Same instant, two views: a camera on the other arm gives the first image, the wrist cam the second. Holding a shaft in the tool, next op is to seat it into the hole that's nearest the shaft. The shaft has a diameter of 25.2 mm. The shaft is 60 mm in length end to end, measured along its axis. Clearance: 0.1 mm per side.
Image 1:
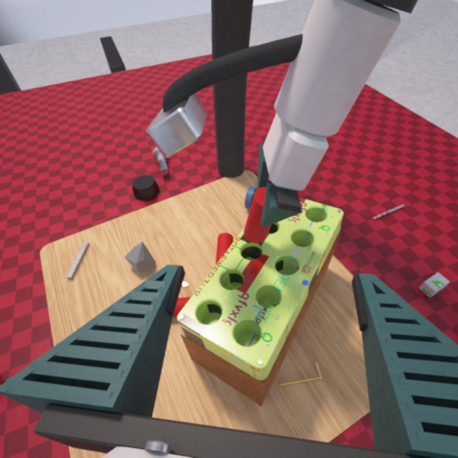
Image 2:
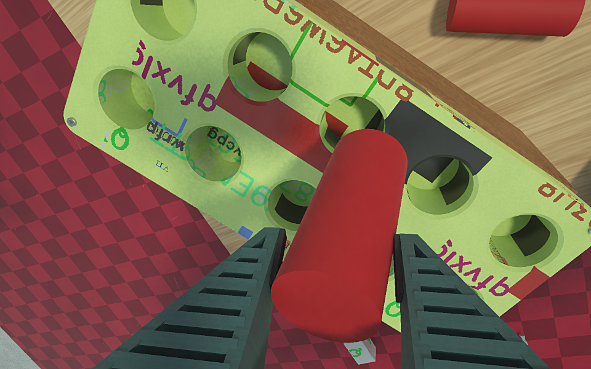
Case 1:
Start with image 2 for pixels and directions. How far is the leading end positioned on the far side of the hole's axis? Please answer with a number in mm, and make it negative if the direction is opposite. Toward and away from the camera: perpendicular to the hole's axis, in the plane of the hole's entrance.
5.5
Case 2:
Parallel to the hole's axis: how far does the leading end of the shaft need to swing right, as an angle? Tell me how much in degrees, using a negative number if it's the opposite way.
-10
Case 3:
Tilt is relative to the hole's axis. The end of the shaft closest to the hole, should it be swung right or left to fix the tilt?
It should be swung left.
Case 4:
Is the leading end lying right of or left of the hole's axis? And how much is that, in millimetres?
6.6 mm right
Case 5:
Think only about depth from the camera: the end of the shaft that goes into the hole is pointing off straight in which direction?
Toward the camera
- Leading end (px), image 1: (255, 233)
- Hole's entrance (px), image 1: (251, 250)
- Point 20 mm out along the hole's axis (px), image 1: (250, 238)
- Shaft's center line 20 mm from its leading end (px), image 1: (258, 222)
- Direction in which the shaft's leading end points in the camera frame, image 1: [-0.13, 0.55, 0.83]
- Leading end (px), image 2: (369, 161)
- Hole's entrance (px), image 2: (351, 129)
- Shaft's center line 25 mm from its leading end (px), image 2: (354, 208)
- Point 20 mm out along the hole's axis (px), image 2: (349, 146)
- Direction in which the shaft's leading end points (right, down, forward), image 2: [0.32, -0.60, 0.74]
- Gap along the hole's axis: 19.8 mm
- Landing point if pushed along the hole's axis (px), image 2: (368, 143)
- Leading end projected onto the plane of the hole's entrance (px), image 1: (255, 245)
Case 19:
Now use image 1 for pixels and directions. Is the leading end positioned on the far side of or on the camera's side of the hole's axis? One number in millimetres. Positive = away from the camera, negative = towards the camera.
6.8
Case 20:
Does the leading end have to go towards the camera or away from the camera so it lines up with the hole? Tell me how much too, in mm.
6.8 mm towards
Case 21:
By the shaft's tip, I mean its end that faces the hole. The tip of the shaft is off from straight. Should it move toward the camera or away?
toward
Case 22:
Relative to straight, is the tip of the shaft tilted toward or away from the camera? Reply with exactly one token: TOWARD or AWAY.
AWAY
